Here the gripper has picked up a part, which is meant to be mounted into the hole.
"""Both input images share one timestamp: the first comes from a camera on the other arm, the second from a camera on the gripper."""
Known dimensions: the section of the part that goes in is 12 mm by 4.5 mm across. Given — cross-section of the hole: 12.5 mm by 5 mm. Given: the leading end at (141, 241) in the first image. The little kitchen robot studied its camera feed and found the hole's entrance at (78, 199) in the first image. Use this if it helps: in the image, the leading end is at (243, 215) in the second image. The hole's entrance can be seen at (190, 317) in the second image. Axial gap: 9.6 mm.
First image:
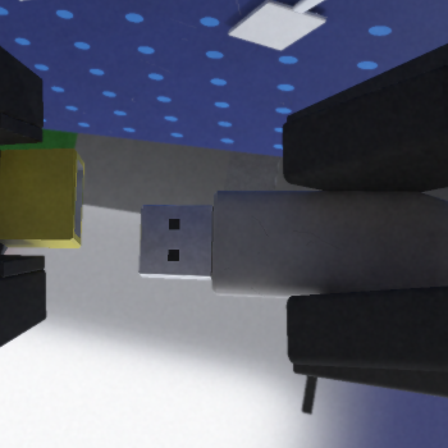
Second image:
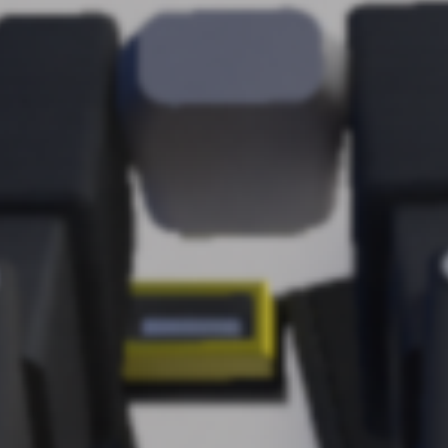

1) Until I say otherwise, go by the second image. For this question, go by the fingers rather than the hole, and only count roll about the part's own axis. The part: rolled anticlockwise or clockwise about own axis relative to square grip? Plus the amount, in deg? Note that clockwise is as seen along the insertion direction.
0°

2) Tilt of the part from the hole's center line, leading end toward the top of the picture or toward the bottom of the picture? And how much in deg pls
Up, 1°

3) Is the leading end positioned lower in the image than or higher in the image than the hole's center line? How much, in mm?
Higher, 8.0 mm

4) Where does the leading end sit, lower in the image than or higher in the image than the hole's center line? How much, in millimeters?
Higher, 8.0 mm

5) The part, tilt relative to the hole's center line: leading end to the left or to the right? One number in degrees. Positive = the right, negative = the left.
-1

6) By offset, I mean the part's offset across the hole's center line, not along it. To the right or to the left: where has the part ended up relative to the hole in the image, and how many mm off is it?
To the right, 5.4 mm

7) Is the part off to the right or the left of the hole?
It's off to the right.
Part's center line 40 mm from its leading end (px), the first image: (399, 247)
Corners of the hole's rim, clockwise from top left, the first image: (77, 158), (83, 167), (80, 238), (74, 233)
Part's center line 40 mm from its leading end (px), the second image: (233, 89)
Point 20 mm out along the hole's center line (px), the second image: (176, 272)
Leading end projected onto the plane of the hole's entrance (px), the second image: (246, 239)
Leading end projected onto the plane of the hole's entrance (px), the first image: (86, 240)

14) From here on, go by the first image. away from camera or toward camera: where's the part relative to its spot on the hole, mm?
away from camera, 6.5 mm

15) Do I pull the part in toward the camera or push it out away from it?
Pull it in toward the camera, 6.5 mm.
